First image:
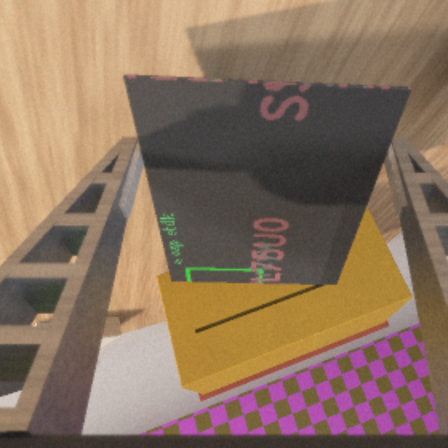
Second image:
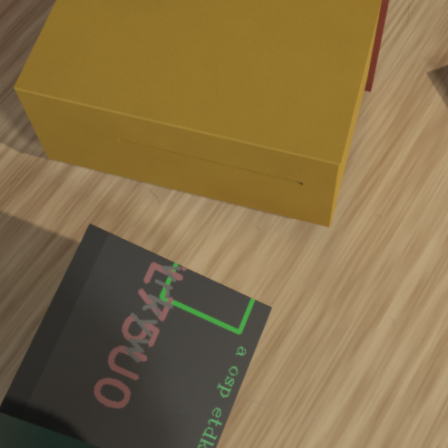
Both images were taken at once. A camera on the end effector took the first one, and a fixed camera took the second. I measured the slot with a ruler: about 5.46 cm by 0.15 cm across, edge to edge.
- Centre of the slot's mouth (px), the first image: [264, 306]
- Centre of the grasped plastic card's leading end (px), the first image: [254, 282]
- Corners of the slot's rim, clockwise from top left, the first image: [196, 328], [326, 280], [328, 284], [197, 332]
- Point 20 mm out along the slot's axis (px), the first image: [262, 293]
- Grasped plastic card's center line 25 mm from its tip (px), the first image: [257, 244]
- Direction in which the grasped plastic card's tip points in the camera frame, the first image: [-0.06, 0.66, 0.75]
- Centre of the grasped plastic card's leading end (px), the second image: [182, 266]
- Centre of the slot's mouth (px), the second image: [209, 161]
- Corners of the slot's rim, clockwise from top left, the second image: [120, 139], [300, 182], [300, 184], [121, 141]
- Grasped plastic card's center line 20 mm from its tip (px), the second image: [150, 337]
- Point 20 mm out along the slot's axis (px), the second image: [187, 224]
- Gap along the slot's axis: 31.0 mm
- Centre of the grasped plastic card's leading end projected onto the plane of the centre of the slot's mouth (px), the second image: [215, 166]
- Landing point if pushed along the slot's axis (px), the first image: [258, 302]

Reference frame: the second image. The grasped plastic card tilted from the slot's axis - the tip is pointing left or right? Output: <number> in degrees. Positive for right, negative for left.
5

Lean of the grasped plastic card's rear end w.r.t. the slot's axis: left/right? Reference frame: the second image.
Left

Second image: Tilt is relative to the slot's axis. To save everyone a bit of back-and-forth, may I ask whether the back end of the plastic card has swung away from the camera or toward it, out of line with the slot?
Away

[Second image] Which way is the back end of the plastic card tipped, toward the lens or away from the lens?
Away from the lens

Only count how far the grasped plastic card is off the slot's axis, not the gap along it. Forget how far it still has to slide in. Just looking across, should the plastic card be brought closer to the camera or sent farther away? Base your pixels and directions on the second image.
closer

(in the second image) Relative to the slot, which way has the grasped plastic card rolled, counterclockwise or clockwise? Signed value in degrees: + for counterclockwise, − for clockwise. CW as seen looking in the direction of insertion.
-20

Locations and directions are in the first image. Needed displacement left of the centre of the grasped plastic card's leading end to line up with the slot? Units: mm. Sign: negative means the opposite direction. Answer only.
-2.3
